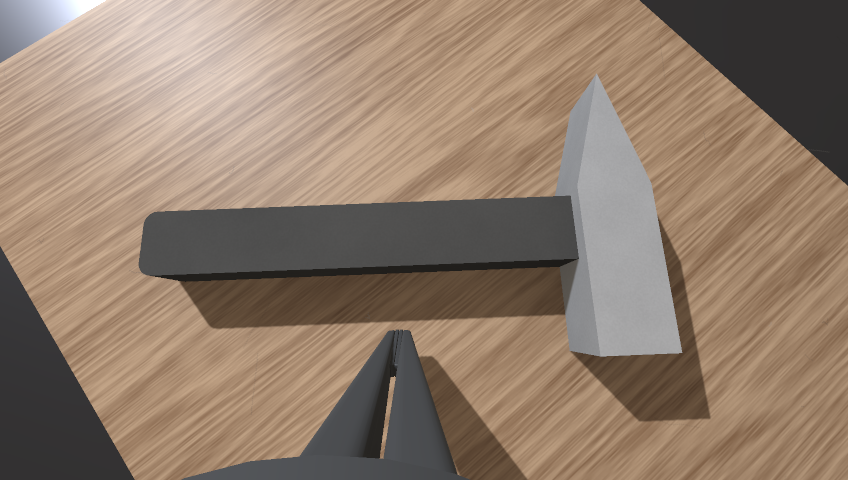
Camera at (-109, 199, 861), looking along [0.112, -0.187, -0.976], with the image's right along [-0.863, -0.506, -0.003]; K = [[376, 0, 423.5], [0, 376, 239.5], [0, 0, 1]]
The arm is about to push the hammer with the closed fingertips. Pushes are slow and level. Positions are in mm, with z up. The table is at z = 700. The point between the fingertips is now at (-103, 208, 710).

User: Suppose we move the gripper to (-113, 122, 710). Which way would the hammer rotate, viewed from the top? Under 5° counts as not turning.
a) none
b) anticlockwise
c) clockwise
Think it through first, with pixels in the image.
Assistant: The push goes from (399, 334) to (524, 168).
In the image, it goes mostly up.
The center of mass is at (581, 238).
The push's line passes left of the center of mass.
Pushing up, left of the center of mass, turns it clockwise.
Answer: c
